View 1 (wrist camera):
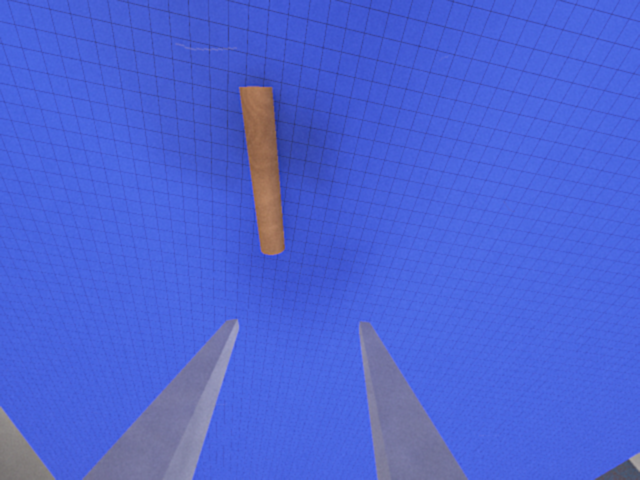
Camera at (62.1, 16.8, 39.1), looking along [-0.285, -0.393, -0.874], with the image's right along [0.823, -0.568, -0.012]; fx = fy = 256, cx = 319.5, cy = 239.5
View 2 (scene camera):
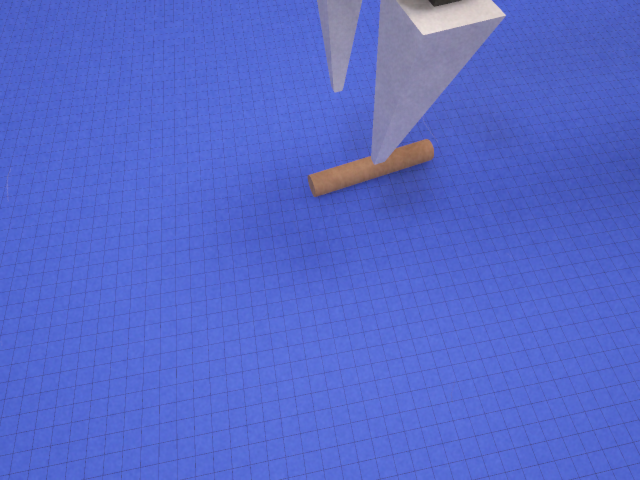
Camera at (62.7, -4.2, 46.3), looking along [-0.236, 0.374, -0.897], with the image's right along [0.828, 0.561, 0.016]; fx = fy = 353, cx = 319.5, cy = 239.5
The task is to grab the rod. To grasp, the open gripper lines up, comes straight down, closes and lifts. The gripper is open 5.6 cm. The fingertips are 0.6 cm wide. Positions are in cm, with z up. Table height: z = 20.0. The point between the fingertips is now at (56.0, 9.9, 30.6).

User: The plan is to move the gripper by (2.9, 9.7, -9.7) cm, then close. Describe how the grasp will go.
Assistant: It's held firmly, and lifts cleanly.

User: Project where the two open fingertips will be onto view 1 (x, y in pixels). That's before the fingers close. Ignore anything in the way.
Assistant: (210, 88) and (301, 90)

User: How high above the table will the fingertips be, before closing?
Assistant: 0.9 cm

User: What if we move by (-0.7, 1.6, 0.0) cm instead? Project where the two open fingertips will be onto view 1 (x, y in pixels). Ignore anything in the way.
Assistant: (202, 307) and (328, 309)

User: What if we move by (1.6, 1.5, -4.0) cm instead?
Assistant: (261, 240) and (362, 241)
